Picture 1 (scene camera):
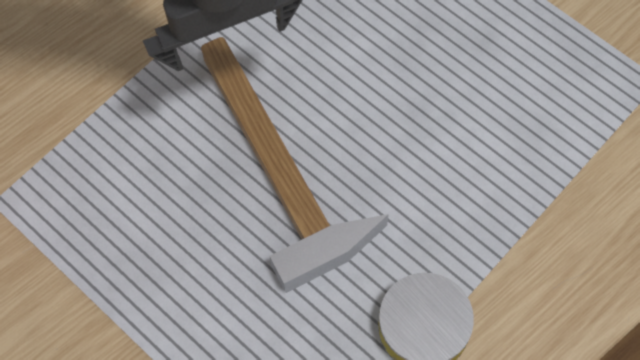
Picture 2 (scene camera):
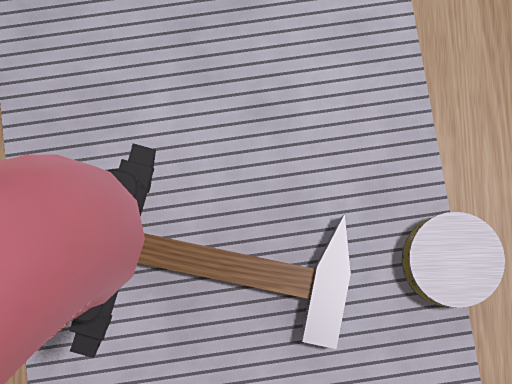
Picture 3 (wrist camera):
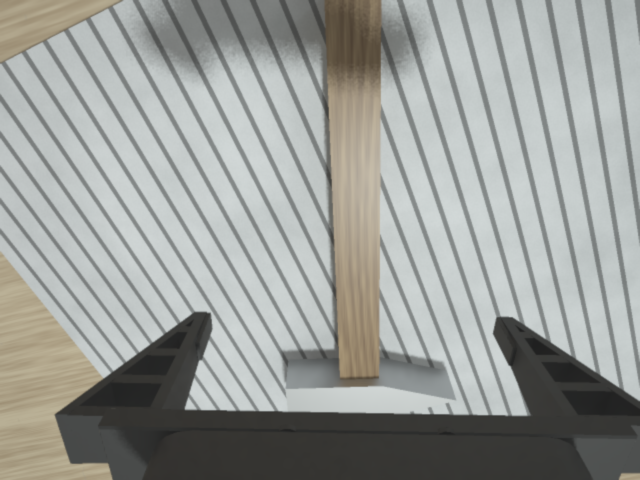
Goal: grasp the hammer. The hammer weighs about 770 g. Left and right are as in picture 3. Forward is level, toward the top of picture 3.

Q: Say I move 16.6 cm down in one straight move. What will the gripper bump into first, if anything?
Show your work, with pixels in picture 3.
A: Path of the gripper's tip: [352, 322] to [340, 163]
Height above the table: 15.5 cm to -1.1 cm
After 15.5 cm, a finger hits the table at [416, 174].
Answer: The table
